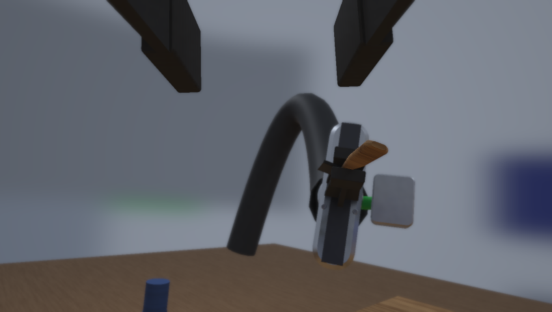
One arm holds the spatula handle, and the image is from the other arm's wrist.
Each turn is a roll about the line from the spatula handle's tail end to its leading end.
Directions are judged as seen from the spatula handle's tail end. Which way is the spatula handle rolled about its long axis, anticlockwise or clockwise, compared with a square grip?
anticlockwise
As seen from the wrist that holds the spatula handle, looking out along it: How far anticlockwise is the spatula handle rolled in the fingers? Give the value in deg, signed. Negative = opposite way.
11.4
